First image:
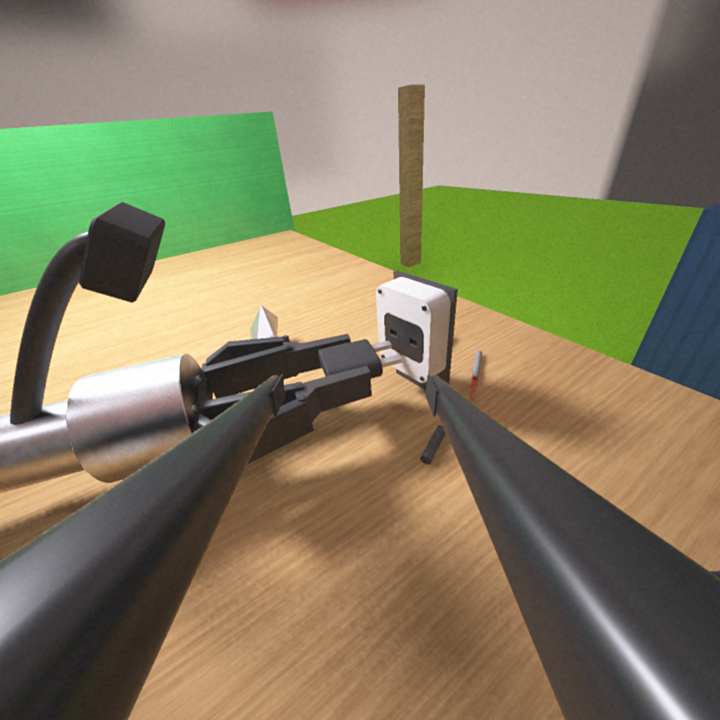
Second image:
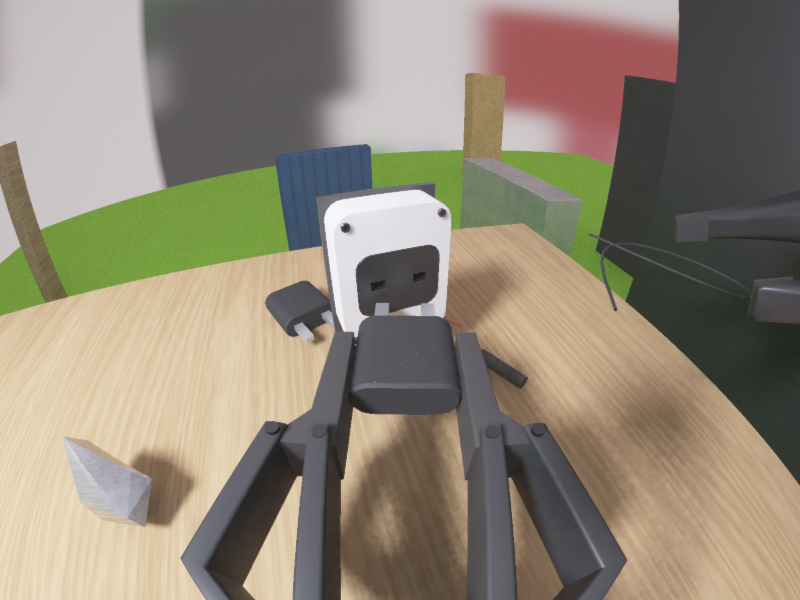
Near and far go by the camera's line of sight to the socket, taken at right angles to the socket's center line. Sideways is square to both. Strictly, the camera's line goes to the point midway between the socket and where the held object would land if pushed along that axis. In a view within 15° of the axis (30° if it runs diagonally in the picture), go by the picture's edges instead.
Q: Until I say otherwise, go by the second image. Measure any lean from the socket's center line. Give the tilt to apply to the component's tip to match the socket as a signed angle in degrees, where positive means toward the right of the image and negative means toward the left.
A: -19°
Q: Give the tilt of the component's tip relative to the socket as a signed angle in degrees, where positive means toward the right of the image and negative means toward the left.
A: +19°
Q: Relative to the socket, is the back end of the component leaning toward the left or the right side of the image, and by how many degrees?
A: Toward the left side, 19 degrees
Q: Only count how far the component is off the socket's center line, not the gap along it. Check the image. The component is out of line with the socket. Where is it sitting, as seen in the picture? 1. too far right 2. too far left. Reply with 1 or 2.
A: 2
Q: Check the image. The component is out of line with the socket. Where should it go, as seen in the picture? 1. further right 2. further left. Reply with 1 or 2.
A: 1
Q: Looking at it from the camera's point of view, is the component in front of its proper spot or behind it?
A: behind
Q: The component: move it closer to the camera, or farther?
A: Closer
